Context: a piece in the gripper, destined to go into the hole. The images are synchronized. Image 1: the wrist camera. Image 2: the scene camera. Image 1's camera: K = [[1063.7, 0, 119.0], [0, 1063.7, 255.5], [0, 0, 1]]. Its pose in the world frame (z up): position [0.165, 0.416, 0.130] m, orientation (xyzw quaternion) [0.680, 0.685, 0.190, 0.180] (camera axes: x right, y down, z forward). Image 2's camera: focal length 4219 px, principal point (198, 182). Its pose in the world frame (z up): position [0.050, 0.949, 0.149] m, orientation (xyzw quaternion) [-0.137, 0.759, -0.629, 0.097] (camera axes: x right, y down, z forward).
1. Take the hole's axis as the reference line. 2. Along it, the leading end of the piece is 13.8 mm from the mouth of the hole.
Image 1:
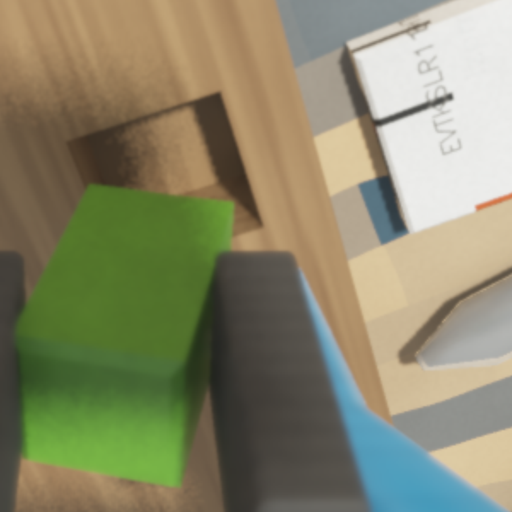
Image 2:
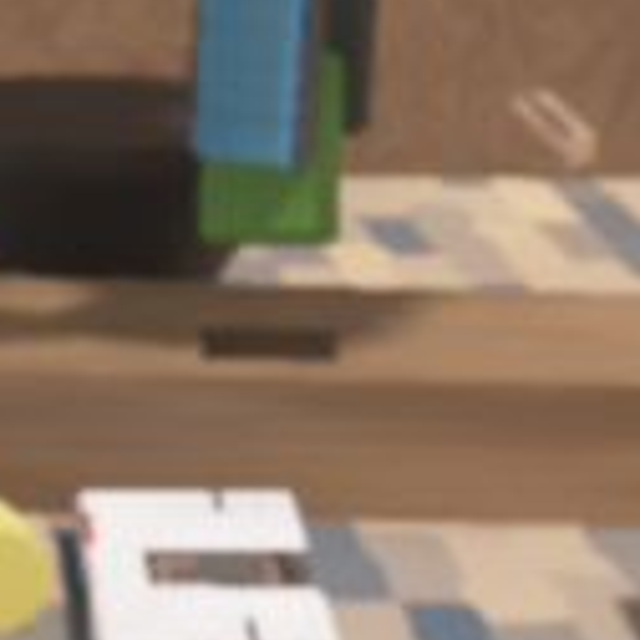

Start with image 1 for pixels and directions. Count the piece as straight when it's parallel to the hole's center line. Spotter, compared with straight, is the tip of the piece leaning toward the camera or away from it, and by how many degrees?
Toward the camera, 4.0°

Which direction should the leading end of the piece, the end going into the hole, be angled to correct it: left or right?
left

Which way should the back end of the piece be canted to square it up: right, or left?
It should be canted right.

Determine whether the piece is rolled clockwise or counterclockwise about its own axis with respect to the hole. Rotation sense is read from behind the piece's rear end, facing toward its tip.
clockwise

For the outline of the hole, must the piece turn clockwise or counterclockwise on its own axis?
counterclockwise
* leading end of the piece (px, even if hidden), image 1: (161, 247)
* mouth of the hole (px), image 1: (167, 185)
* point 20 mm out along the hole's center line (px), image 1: (177, 274)
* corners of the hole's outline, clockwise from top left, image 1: (65, 141), (220, 90), (264, 227), (118, 271)
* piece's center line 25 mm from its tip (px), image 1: (99, 409)
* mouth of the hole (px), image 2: (268, 345)
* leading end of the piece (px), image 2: (271, 243)
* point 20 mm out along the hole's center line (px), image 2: (272, 199)
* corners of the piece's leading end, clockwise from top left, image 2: (210, 240), (303, 239), (331, 246), (239, 247)
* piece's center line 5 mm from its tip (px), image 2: (271, 206)
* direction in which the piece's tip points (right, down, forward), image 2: [-0.02, 1.00, -0.09]
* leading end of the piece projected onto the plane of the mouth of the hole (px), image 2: (268, 343)
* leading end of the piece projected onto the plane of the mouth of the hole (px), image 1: (156, 189)

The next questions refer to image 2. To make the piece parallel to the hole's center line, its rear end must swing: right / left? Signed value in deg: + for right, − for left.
0.8

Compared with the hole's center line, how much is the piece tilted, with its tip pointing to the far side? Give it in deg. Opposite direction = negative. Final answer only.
-15.9

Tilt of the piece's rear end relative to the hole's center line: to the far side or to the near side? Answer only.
far side
